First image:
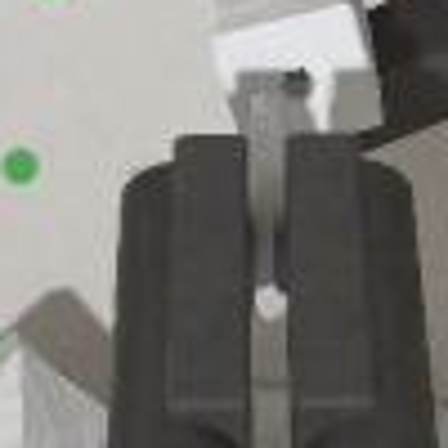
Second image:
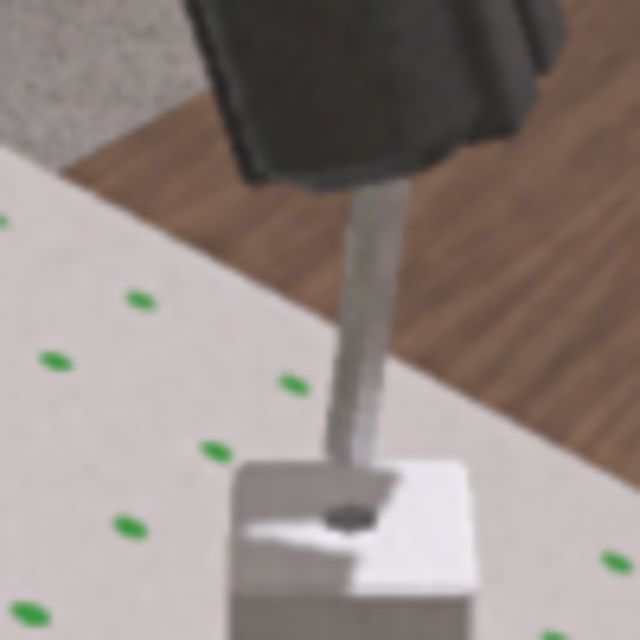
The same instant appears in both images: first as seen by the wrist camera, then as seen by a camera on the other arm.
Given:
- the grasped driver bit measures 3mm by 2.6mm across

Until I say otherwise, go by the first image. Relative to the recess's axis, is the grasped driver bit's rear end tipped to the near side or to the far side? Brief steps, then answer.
Tip at [263, 105]
30 mm back along its center line: [268, 262]
If it were straight, that would be at [274, 302]
The difference has a component of 38.7 px to the near side
At about 11.35 px/mm, that's 38.7 / 11.35 = 3.4 mm
Its rear end leans asin(3.4 / 30) = 7° that way, so its tip points to the far side
Final answer: Near side

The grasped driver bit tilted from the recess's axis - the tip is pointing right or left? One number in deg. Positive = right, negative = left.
0

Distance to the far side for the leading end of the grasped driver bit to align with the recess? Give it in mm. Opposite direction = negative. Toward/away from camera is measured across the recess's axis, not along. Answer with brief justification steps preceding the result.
The first image: tip at [263, 105], recess at [298, 84]
The second image: tip at [347, 454], recess at [350, 519]
Let g be the gap along the axis, d the offset away from the first image's camera, and s the offset to the right in the first image
s ≈ -3.3 mm
In the first image it looks 1.7 mm out along the axis: 0.48 g + 0.88 d + 0.02 s = 1.7
In the second image it looks 3.5 mm out along the axis: 0.86 g + 0.1 d - 0.5 s = 3.5
Solving: g = 2.0 mm, d = 0.9 mm
Final answer: -0.9

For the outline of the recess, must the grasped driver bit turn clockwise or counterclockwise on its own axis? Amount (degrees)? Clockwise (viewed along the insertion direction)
Can't tell exactly from this view: somewhere between 18° clockwise and 14° counterclockwise. I'd look again from closer, or from another side.
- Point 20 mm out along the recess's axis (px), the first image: [308, 203]
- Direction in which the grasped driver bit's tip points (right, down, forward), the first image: [-0.01, -0.20, 0.98]
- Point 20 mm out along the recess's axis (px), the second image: [350, 177]
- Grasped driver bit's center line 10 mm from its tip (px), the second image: [368, 291]
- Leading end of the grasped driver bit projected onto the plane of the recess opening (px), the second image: [347, 487]
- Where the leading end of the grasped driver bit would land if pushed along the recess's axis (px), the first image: [263, 94]

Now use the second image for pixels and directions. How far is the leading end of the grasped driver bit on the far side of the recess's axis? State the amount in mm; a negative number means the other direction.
3.4

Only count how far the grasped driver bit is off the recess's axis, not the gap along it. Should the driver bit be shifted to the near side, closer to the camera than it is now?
Yes
